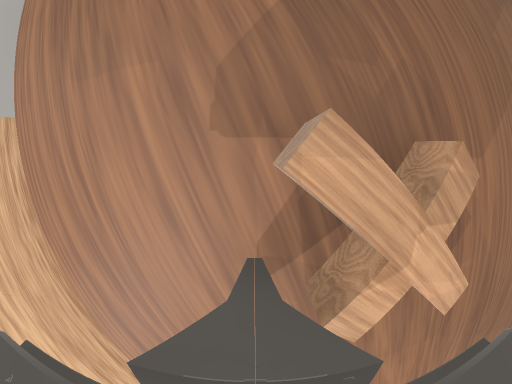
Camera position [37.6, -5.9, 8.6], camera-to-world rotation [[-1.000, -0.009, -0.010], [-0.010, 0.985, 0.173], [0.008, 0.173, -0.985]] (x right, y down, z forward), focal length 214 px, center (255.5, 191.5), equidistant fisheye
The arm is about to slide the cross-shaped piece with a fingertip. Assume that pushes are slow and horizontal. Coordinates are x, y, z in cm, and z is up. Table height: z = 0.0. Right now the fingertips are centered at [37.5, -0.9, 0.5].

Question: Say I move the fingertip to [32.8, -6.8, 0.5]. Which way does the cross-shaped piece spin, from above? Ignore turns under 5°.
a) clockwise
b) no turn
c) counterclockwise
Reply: a

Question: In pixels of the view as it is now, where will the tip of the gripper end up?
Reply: [369, 139]
